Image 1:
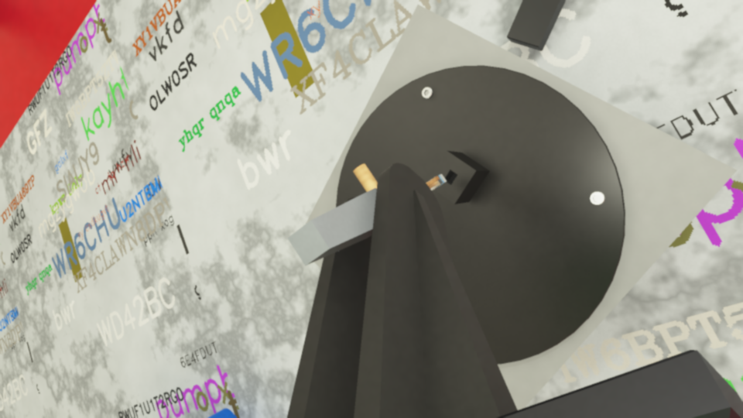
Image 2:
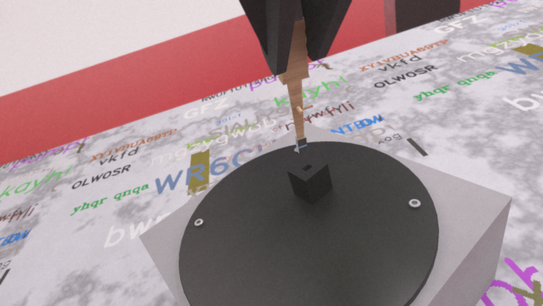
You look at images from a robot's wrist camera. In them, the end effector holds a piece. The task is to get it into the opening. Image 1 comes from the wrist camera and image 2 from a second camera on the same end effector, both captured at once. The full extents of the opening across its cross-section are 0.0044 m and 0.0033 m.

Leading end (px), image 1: (439, 180)
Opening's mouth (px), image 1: (450, 177)
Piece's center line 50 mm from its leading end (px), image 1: (388, 205)
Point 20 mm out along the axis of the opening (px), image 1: (427, 177)
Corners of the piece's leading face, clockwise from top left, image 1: (432, 180), (441, 173), (446, 181), (437, 187)
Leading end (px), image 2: (302, 150)
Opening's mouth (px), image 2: (306, 167)
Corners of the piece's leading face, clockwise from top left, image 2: (296, 150), (305, 147), (307, 151), (299, 154)
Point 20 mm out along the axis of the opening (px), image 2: (297, 133)
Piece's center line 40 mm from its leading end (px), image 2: (293, 74)
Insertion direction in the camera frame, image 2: [0.27, 0.79, 0.56]
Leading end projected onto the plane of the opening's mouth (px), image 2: (307, 168)
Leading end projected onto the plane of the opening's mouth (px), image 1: (451, 180)
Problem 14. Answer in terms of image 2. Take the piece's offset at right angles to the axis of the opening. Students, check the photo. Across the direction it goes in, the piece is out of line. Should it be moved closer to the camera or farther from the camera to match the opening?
Farther
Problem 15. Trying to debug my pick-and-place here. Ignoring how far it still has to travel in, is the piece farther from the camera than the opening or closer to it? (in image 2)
Closer
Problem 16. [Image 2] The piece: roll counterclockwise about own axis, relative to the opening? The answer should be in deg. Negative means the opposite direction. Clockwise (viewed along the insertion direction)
-23
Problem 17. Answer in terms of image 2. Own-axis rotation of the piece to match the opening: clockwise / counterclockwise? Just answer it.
Counterclockwise
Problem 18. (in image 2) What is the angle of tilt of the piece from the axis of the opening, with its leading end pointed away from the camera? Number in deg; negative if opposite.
9
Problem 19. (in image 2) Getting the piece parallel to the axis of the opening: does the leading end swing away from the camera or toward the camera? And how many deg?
Toward, 9°
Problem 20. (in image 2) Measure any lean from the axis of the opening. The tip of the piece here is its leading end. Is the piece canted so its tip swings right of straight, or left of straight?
Left
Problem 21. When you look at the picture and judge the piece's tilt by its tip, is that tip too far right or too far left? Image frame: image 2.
The tip is too far left.
